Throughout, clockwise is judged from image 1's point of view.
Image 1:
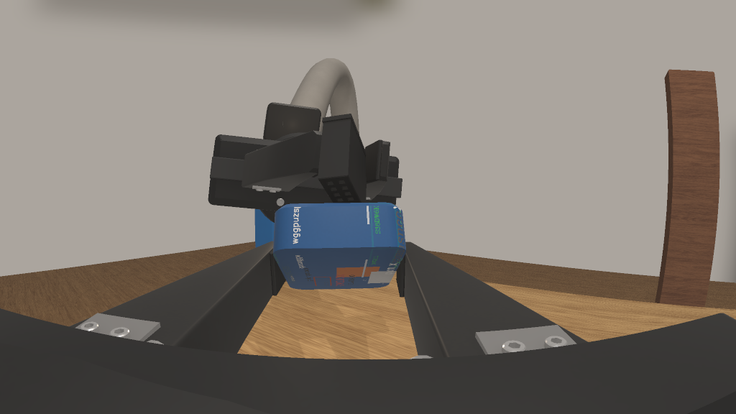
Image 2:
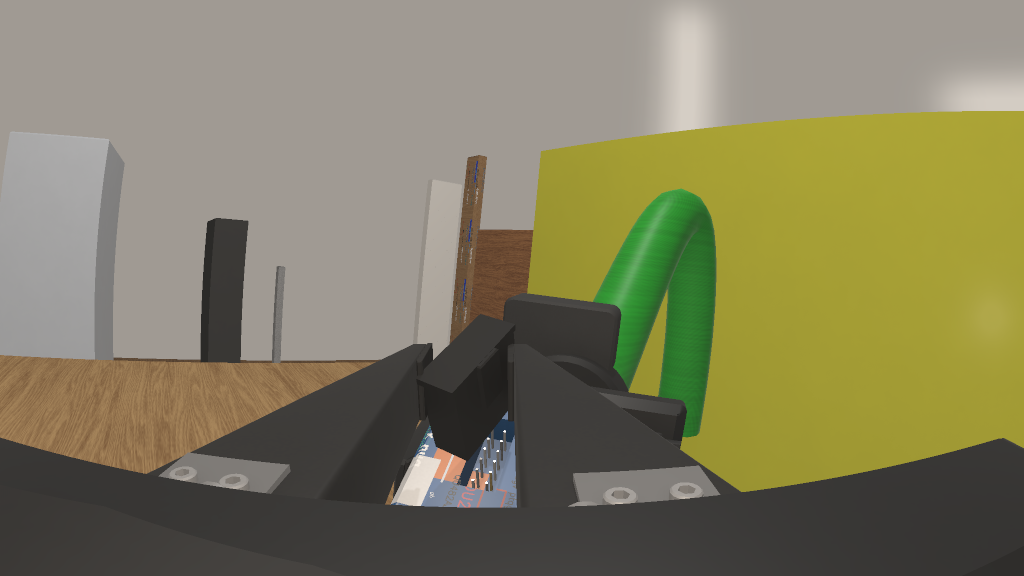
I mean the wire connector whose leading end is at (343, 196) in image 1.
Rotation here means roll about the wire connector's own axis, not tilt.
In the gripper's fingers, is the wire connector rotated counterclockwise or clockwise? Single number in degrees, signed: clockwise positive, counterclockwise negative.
-31
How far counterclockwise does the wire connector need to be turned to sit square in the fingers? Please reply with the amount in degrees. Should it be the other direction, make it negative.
-31
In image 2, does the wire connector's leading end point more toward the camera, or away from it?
away
